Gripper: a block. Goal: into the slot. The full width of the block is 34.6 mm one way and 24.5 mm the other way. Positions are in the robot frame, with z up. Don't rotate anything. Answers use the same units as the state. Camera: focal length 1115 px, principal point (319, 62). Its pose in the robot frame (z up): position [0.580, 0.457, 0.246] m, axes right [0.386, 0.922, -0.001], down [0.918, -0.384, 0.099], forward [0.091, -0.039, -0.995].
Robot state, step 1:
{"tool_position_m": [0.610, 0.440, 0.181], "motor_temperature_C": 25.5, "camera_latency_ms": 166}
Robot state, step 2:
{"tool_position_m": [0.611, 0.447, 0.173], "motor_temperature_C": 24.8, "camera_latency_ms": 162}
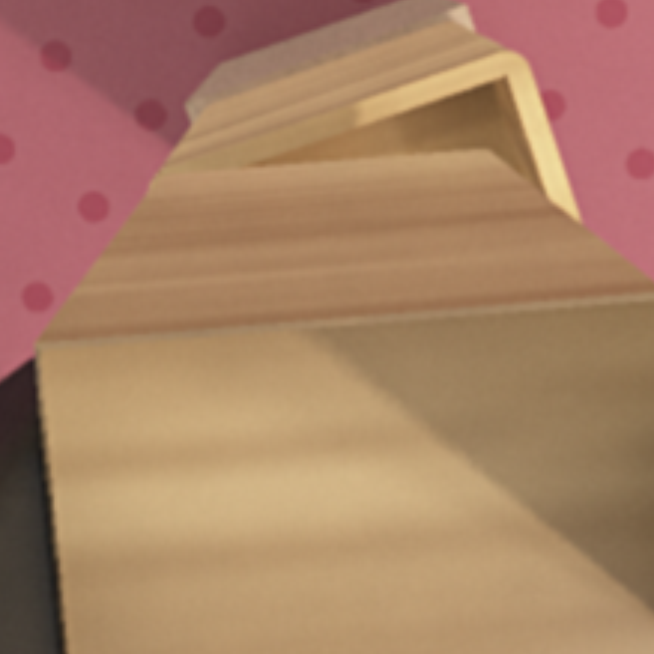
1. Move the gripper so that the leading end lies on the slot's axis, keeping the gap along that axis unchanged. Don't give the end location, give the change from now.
[0.003, 0.005, 0.000]
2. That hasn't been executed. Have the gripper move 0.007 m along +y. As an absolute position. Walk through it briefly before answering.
Now at [0.611, 0.447, 0.173]
Move by [0.000, 0.007, 0.000]
x: 0.611 + 0.000 = 0.611
y: 0.447 + 0.007 = 0.454
z: 0.173 + 0.000 = 0.173
Answer: [0.611, 0.454, 0.173]
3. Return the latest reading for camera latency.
162 ms
